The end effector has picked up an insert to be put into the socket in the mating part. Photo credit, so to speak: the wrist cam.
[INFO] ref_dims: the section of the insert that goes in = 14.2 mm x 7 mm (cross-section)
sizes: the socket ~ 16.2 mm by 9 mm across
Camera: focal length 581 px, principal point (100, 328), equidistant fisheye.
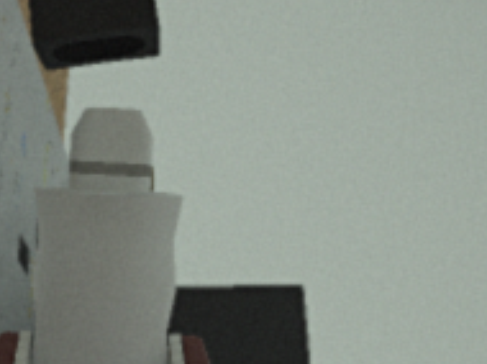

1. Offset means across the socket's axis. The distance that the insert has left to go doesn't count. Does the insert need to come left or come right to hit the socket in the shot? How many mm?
Left, 1.2 mm
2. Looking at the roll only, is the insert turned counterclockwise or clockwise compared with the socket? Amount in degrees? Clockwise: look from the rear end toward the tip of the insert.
Clockwise, 4°
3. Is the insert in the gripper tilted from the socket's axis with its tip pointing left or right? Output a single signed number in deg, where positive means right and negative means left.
10
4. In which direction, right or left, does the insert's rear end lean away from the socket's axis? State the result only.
Left
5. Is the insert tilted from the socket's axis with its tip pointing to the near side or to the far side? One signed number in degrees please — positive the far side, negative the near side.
-12
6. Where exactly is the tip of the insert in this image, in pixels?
(113, 109)
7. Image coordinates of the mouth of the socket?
(99, 49)
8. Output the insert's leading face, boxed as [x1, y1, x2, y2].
[85, 107, 141, 111]
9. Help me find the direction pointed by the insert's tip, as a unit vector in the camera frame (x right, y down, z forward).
[0.05, -0.96, -0.29]
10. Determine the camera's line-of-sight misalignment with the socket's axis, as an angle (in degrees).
67°
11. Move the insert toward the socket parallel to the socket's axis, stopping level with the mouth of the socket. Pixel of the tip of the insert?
(106, 51)
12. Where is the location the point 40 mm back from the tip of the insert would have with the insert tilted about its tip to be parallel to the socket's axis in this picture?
(140, 341)
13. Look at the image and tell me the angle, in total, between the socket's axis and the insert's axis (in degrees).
16°
